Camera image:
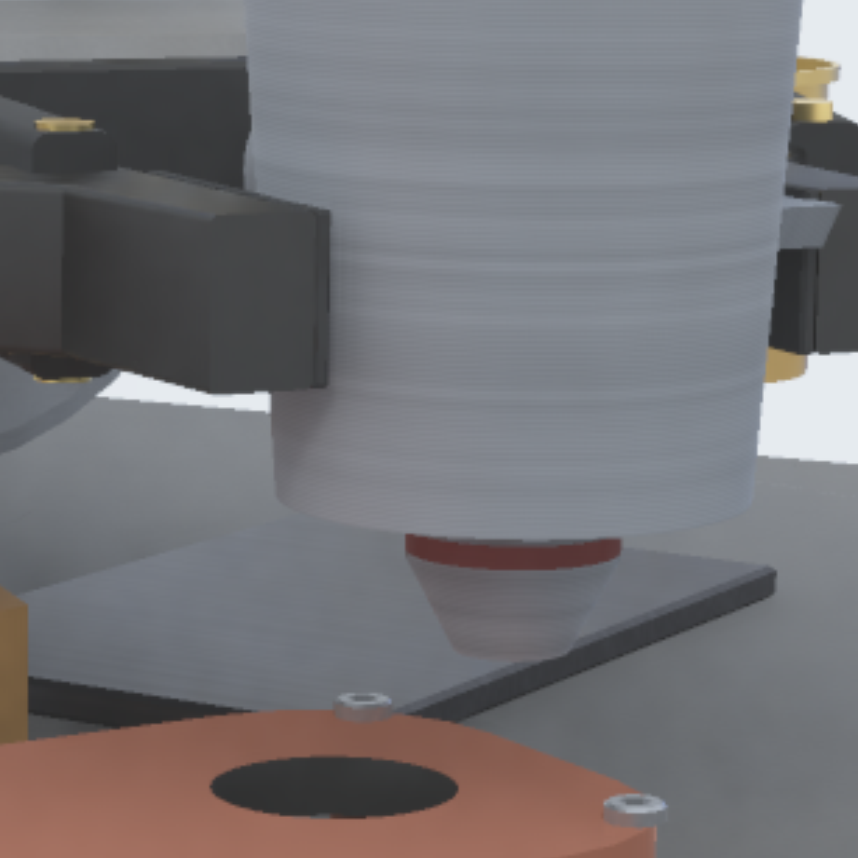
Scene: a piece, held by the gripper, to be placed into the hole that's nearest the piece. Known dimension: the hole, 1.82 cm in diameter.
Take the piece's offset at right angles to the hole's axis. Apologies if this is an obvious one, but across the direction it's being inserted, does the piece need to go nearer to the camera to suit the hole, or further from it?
nearer
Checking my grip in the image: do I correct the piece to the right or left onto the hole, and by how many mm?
Left, 12.9 mm
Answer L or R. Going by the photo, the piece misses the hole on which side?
R
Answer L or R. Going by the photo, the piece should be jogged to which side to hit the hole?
L
